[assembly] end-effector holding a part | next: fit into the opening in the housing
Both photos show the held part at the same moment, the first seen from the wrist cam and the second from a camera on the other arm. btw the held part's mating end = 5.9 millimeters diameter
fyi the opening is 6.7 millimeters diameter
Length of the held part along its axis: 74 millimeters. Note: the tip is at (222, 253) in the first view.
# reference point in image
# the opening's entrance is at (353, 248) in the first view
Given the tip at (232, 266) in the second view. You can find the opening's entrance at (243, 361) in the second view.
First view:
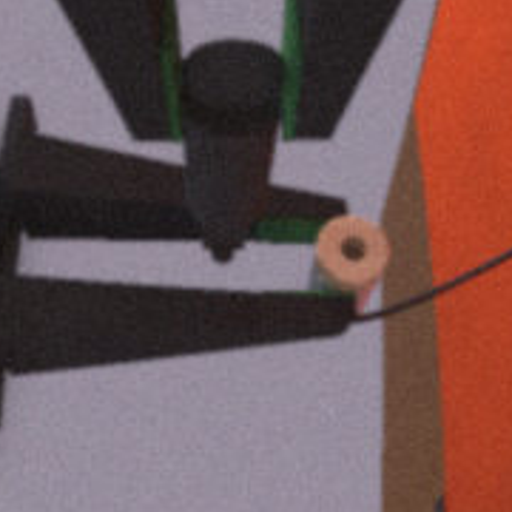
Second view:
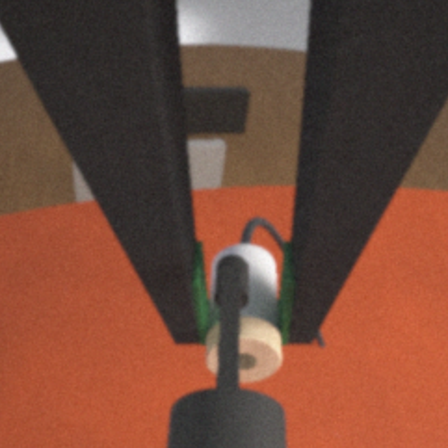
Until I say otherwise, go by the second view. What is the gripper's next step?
Swing the part's tail end 2° toward the camera, pivoting on its tip. Move the part 2.4 mm right and 31.8 mm away from the camera. Then push it straight in.
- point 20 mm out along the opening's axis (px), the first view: (367, 211)
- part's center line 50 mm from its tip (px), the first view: (229, 139)
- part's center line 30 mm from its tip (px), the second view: (227, 417)
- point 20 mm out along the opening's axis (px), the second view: (243, 437)
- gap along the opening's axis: 2.6 mm
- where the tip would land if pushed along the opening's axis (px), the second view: (232, 256)
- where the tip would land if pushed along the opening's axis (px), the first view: (222, 257)

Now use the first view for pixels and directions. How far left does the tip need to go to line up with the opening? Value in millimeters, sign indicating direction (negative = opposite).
-30.8

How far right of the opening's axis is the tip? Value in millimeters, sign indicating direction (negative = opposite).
-30.8
